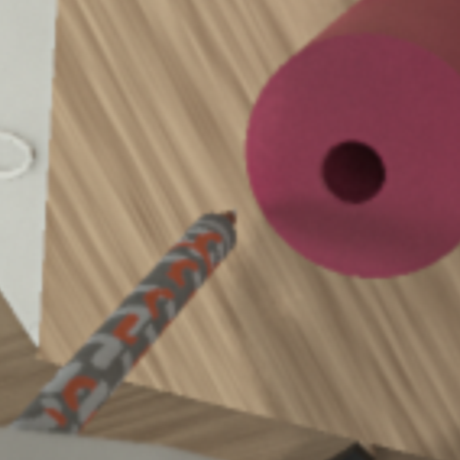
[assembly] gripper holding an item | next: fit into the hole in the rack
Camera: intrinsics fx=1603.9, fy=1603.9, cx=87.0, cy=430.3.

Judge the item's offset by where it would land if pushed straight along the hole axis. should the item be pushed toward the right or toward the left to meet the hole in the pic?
toward the right

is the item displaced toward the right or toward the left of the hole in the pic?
toward the left

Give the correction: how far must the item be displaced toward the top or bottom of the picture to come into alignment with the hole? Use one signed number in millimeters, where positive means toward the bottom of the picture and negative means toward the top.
-8 mm

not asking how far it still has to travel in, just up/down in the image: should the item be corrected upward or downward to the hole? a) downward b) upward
b

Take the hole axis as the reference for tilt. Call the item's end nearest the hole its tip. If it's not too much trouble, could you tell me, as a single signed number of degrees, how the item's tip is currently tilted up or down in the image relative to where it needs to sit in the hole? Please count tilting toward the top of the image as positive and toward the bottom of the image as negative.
+4°
